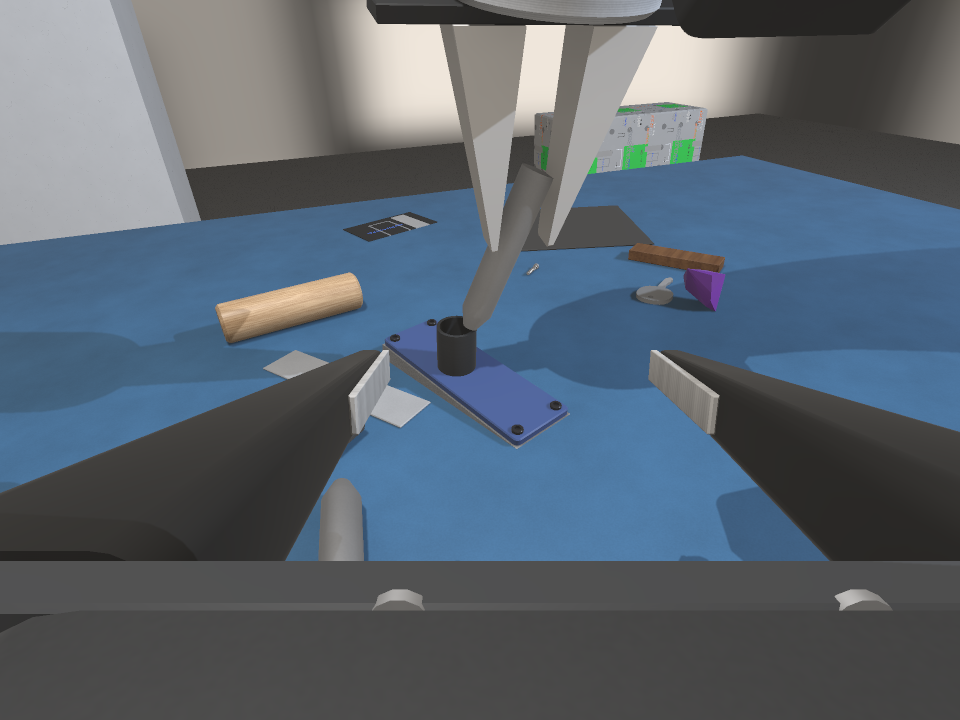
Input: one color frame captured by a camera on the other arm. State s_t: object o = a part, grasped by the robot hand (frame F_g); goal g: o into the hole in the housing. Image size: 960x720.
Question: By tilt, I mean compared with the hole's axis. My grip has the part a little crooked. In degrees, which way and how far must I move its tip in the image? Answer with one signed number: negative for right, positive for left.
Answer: -20.9°
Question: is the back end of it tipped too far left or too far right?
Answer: right
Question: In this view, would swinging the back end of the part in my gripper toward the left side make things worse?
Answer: No
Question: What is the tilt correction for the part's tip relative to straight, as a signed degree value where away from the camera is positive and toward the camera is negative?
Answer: +6.3°
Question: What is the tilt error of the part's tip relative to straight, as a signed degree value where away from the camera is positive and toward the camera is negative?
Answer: -6.3°
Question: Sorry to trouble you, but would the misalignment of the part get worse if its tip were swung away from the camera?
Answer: No
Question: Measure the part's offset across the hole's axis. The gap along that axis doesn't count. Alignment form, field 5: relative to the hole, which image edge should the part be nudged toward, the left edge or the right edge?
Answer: Left edge
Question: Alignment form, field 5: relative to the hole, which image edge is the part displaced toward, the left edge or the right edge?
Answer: Right edge
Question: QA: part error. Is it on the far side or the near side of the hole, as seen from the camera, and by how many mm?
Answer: Near side, 3 mm
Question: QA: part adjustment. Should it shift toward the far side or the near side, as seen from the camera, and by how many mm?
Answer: Far side, 3 mm
